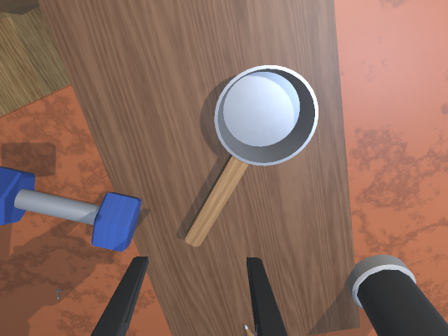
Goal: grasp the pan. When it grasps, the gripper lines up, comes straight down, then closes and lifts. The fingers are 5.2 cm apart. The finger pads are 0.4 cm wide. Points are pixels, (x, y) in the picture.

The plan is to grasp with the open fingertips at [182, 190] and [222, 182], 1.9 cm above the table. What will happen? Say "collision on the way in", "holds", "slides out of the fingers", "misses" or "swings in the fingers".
collision on the way in
